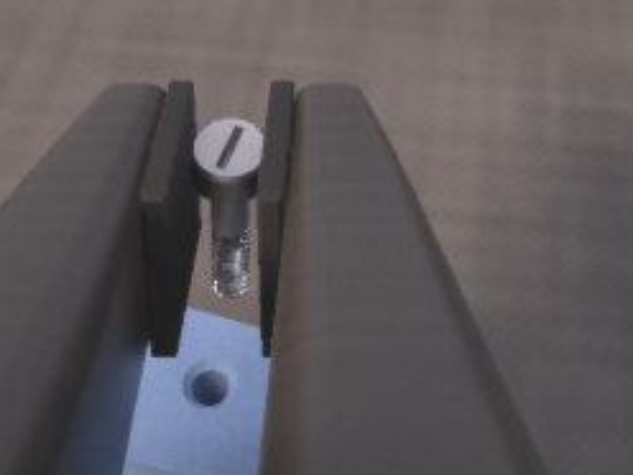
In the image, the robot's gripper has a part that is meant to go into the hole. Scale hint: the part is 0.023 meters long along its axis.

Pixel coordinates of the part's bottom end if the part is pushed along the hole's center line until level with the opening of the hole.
(239, 395)

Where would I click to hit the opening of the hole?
(209, 383)

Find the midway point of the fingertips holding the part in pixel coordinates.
(235, 154)

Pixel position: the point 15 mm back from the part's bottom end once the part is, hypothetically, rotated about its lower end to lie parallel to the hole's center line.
(223, 193)

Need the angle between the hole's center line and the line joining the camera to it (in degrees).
31

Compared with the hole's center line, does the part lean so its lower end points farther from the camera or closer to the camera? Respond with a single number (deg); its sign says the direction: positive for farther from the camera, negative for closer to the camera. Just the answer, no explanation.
3

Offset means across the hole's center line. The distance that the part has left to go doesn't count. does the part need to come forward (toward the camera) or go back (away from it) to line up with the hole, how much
back, 2 mm

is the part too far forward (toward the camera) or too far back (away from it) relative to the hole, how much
too far forward, 2 mm

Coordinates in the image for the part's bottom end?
(230, 283)

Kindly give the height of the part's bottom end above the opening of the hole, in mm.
22
